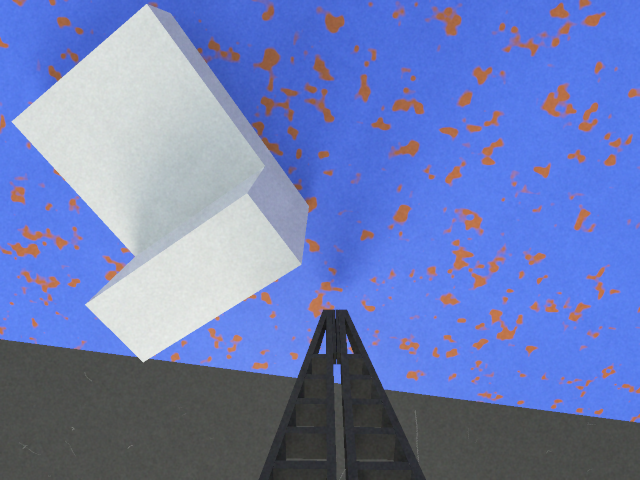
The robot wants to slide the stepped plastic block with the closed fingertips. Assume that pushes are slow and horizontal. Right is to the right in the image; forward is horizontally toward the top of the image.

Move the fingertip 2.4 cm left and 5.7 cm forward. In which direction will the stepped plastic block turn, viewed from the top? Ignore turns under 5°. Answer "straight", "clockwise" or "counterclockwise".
counterclockwise
